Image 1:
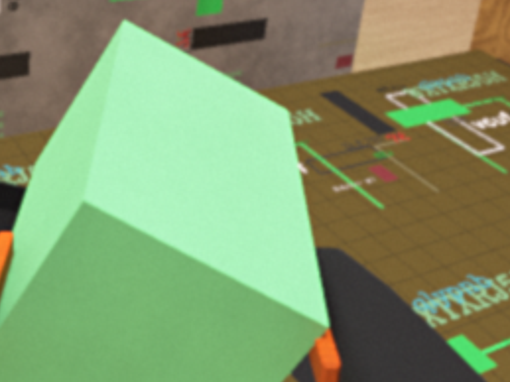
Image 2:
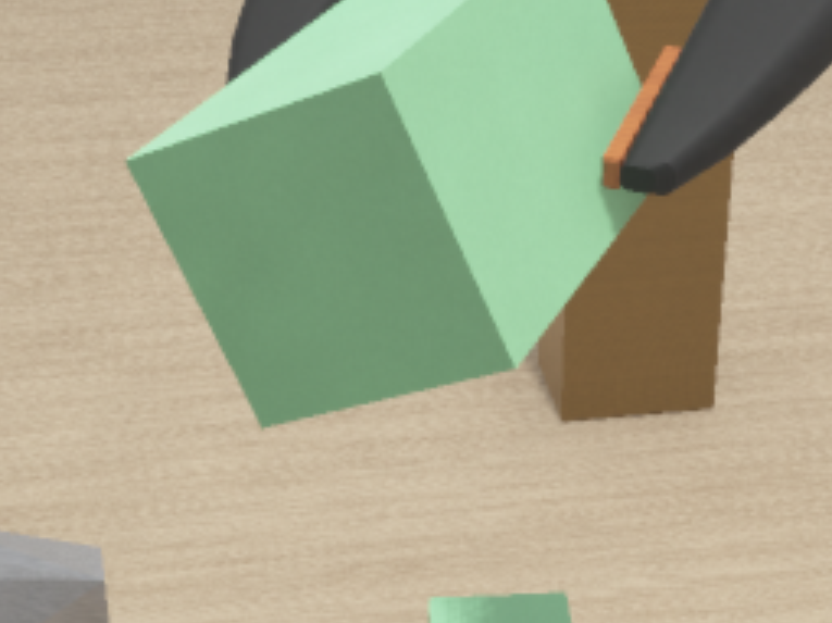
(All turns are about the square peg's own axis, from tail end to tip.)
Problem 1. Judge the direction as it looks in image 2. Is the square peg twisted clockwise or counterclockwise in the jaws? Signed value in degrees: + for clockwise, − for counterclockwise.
-28
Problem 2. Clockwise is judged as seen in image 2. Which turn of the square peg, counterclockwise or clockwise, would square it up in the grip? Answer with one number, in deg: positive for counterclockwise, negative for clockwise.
-28
